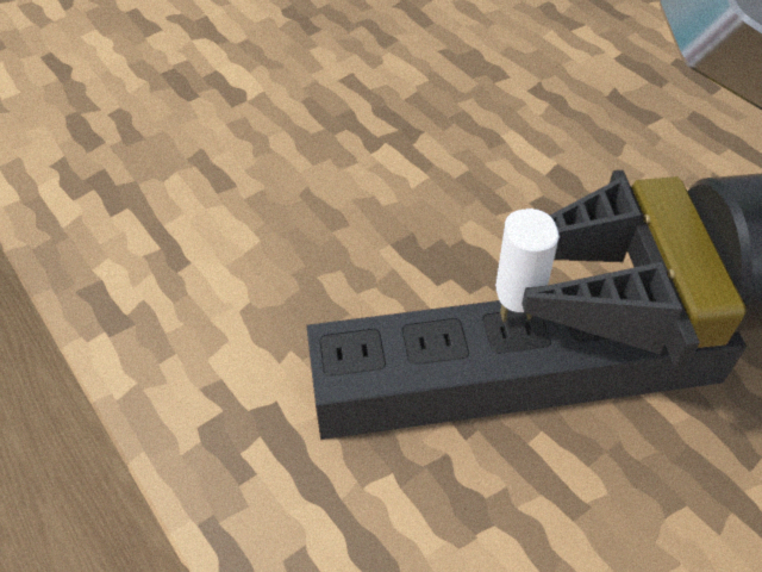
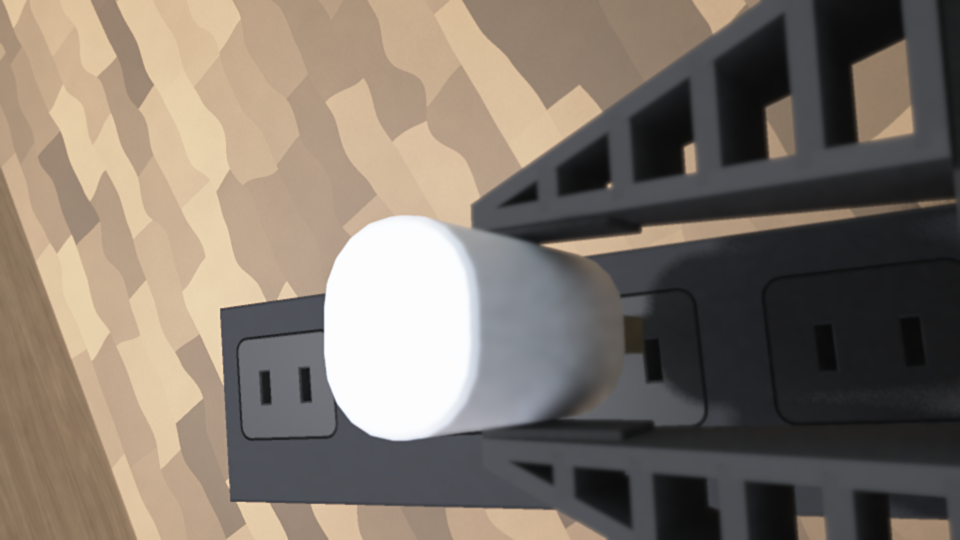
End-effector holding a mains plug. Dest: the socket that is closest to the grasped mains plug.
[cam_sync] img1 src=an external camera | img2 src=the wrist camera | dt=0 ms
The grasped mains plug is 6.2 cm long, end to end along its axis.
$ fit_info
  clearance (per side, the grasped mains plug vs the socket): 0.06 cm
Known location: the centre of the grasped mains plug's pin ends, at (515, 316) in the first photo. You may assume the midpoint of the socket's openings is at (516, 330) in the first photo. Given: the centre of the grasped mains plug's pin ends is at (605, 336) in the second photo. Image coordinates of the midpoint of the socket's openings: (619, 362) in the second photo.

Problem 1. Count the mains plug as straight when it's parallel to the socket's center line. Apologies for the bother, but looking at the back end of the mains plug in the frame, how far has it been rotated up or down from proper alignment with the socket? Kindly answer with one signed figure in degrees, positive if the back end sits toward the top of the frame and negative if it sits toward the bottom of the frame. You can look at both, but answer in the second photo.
+3°
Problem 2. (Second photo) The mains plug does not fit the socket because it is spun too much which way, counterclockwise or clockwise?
clockwise
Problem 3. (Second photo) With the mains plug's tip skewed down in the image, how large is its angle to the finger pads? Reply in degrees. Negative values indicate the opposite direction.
3
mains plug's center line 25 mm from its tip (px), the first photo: (521, 283)
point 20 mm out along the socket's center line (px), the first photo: (522, 306)
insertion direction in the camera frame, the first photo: [0.01, 0.62, 0.79]
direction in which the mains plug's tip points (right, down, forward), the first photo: [0.01, 0.66, 0.76]
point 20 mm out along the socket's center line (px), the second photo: (573, 369)
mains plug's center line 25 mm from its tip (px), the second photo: (541, 333)
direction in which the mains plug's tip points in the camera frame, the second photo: [0.52, 0.09, 0.85]
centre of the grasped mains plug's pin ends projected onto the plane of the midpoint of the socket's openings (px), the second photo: (617, 336)
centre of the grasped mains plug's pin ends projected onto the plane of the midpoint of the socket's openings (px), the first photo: (514, 322)
